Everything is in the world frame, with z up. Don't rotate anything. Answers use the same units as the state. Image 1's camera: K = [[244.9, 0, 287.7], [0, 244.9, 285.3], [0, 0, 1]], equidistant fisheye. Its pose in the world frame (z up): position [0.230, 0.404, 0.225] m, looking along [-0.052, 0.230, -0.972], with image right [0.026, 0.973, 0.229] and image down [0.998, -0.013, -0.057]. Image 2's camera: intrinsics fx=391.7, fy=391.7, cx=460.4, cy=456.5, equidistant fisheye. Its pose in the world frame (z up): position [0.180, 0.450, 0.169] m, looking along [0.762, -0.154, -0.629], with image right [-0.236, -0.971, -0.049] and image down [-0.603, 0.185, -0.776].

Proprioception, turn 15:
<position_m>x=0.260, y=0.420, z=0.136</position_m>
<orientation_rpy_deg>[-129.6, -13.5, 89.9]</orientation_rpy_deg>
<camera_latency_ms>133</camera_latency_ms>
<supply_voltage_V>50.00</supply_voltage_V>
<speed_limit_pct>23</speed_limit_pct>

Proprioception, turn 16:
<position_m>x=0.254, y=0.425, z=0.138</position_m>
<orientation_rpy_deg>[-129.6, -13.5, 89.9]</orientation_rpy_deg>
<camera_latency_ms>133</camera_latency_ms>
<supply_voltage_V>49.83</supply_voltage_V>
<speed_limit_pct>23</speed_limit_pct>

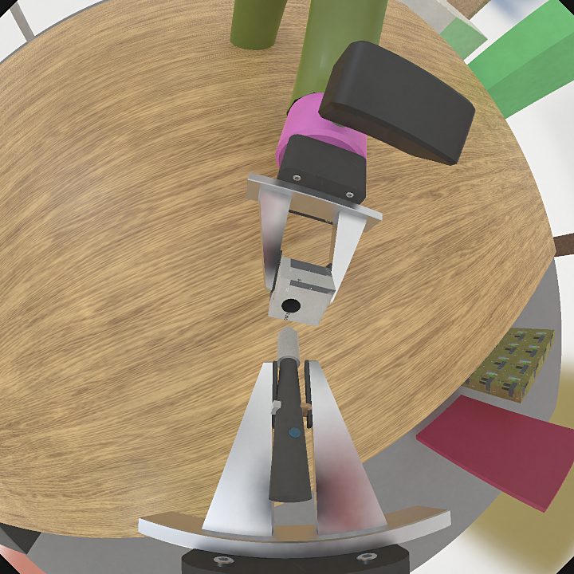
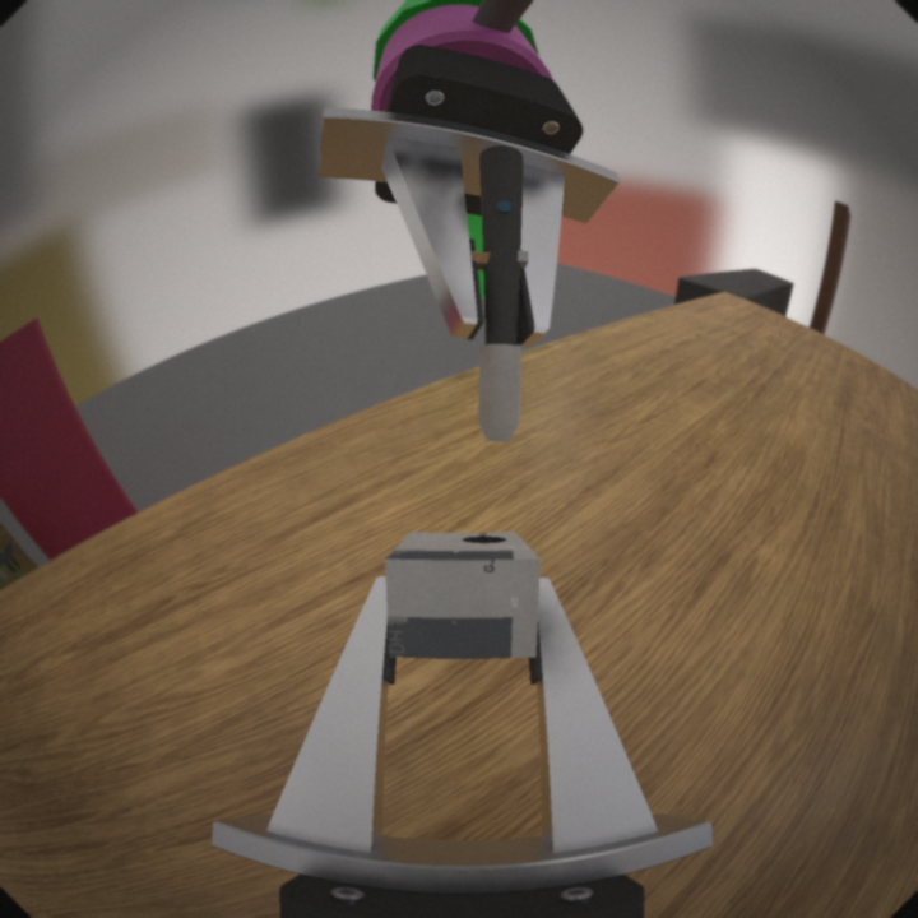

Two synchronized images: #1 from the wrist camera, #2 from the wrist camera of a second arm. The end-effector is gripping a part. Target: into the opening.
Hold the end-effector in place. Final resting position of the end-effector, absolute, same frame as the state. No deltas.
x=0.254, y=0.425, z=0.138
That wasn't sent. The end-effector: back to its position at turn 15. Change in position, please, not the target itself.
x=0.006, y=-0.005, z=-0.002
